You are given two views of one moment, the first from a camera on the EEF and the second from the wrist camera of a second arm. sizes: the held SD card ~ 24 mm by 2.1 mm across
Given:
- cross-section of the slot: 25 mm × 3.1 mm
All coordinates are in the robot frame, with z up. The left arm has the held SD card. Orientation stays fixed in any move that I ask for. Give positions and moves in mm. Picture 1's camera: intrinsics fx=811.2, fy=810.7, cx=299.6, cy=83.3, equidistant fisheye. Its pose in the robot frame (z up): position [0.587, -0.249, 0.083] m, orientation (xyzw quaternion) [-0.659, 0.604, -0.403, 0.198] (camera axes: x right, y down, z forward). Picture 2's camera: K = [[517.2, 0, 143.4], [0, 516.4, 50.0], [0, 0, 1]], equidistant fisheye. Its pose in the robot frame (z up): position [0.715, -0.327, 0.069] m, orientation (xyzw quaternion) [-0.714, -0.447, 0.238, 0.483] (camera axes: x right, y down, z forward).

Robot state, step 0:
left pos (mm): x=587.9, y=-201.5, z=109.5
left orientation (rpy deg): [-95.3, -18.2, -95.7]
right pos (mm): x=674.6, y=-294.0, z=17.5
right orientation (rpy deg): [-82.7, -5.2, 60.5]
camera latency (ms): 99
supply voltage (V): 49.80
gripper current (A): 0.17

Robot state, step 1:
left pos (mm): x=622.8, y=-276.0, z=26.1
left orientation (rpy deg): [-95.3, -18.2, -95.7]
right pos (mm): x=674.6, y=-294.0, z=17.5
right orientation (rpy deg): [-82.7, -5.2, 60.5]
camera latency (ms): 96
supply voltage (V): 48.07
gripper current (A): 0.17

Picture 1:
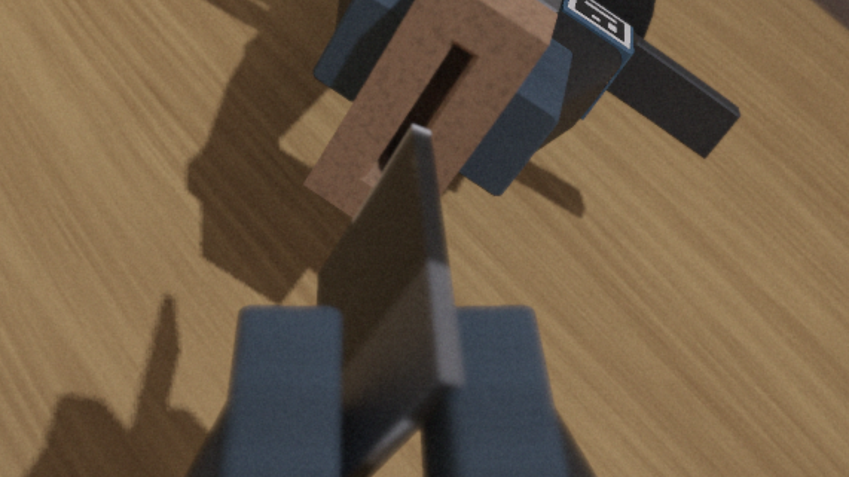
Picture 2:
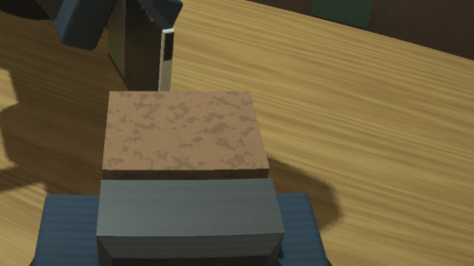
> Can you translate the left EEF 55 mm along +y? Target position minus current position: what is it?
x=0.0, y=55.0, z=0.0

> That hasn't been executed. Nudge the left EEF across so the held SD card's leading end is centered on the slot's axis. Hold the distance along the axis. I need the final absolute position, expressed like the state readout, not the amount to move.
x=623.0, y=-275.3, z=24.5

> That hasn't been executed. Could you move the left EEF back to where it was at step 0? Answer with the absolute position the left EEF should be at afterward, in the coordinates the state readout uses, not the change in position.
x=587.9, y=-201.5, z=109.5
